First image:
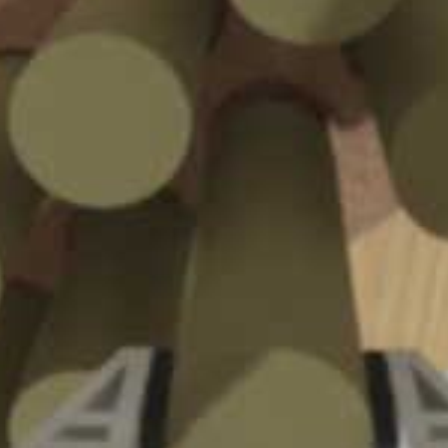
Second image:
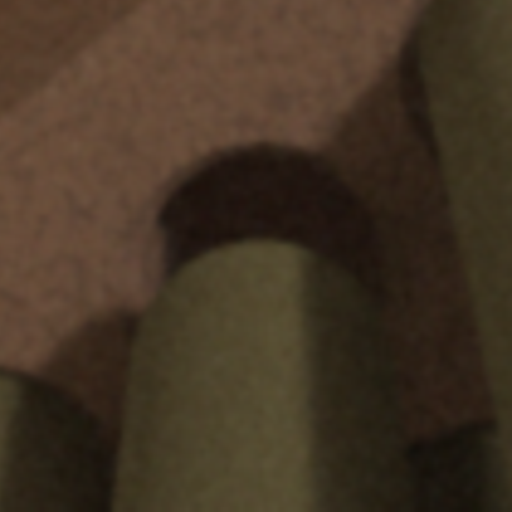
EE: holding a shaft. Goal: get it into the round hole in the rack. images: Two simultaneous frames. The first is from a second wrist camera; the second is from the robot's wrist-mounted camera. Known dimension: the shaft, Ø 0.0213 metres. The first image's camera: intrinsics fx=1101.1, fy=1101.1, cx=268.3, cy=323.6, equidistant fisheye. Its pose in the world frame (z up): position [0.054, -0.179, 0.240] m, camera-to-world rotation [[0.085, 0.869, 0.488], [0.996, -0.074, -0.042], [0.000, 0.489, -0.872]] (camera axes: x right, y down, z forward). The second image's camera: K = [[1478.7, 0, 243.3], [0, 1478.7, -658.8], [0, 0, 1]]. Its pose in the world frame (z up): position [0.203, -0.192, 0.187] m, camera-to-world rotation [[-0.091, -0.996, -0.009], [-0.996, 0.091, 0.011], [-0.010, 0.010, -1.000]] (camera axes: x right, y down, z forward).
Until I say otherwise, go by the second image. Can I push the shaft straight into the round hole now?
Yes. It's lined up and straight, so slide it straight in.
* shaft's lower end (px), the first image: (270, 163)
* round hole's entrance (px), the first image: (269, 141)
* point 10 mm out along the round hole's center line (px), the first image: (269, 162)
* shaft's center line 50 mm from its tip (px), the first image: (269, 306)
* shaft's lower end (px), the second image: (262, 372)
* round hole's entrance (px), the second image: (264, 288)
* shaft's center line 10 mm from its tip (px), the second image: (263, 469)
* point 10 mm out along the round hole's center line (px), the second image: (264, 369)
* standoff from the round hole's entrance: 10.4 mm
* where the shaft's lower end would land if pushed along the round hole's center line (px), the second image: (262, 288)
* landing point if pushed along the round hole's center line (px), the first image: (270, 141)
